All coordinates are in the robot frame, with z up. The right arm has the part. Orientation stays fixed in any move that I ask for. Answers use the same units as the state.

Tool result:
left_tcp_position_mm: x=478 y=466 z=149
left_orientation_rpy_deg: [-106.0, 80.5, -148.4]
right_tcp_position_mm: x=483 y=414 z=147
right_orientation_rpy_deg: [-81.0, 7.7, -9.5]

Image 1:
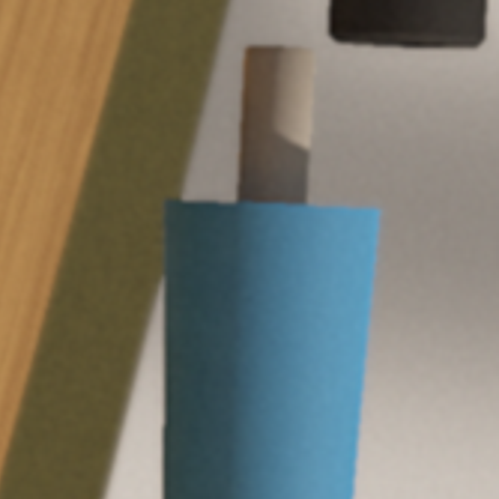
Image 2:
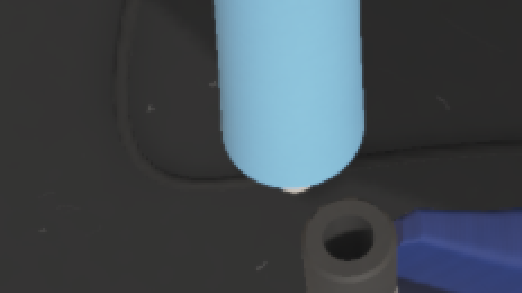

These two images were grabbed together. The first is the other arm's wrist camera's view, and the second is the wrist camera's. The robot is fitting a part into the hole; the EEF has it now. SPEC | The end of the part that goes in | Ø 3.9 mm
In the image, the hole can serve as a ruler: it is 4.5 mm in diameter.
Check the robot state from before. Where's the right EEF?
x=483 y=414 z=147
